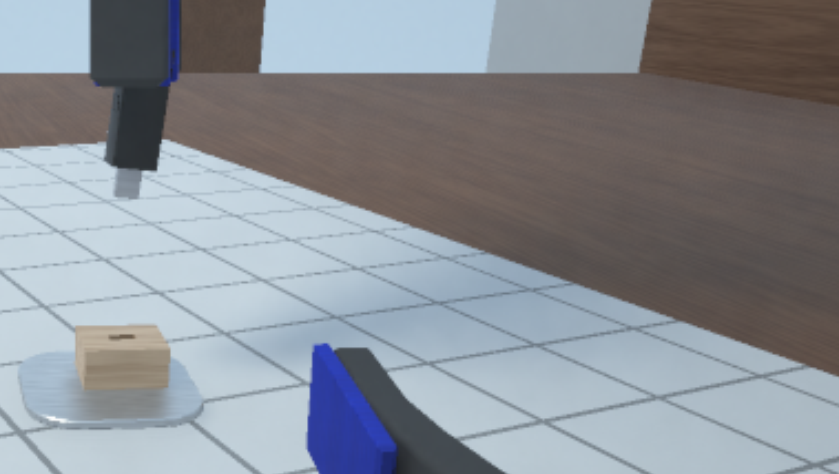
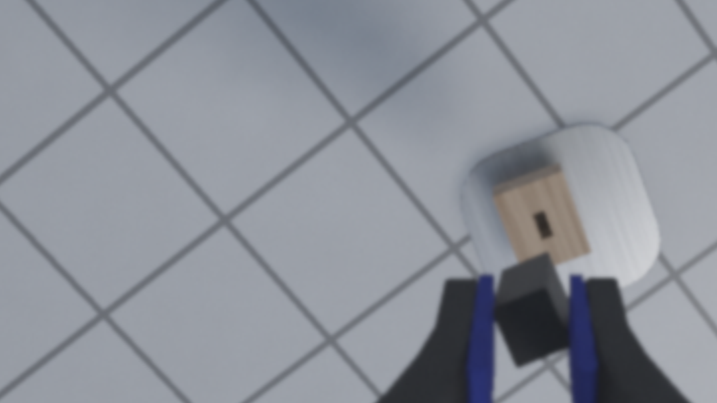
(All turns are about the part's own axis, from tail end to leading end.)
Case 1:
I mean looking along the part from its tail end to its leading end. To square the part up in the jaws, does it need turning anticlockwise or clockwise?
Clockwise
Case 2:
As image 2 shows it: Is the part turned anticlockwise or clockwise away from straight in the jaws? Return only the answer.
Anticlockwise
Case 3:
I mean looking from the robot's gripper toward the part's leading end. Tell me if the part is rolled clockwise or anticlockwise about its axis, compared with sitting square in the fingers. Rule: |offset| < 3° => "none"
Anticlockwise
